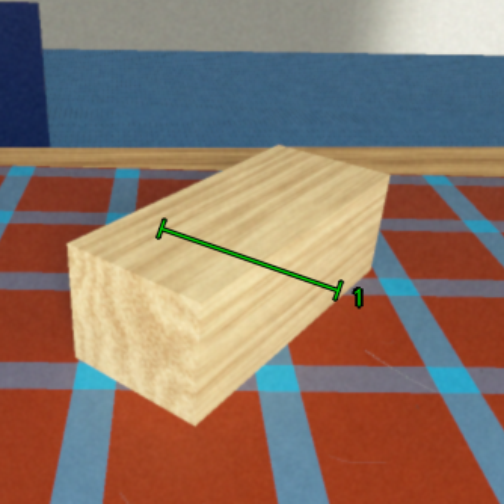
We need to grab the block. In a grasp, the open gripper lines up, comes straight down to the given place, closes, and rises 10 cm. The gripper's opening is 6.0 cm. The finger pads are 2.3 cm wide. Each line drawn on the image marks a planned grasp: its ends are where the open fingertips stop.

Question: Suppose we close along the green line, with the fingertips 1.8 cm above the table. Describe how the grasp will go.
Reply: It's held firmly, and lifts cleanly.
